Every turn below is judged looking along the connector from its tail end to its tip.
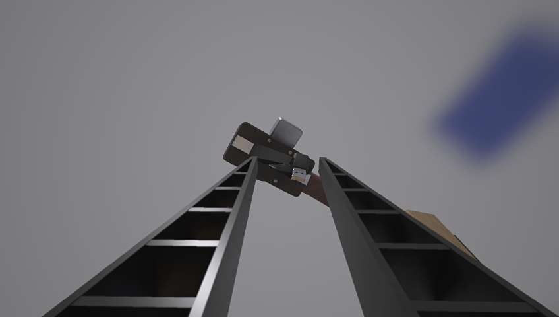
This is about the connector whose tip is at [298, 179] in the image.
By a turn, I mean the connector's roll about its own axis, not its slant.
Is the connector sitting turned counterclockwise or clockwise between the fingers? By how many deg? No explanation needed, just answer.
21.2 degrees clockwise
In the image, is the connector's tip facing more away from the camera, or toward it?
toward
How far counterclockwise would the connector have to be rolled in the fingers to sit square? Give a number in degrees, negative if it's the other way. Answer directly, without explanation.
21.2
